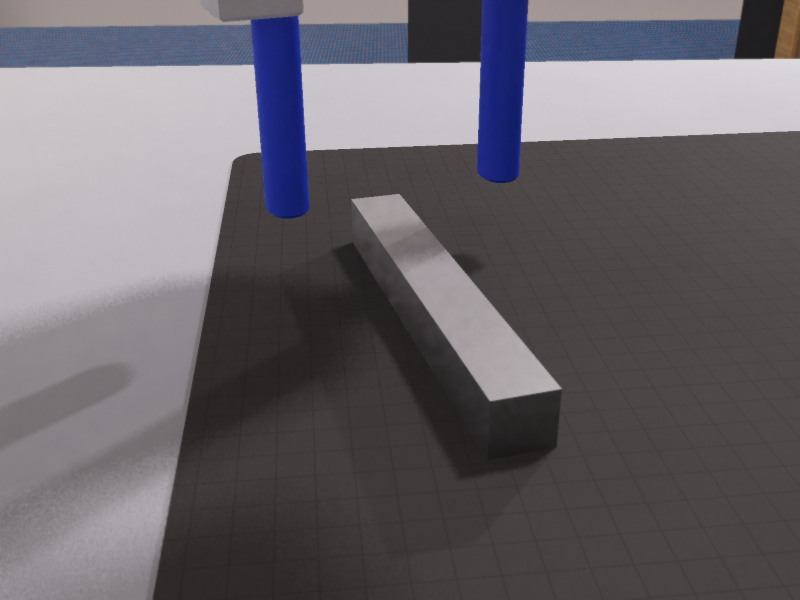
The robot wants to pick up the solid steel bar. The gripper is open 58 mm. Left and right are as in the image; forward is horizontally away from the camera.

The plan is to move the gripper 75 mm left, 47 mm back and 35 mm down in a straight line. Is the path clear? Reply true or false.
false
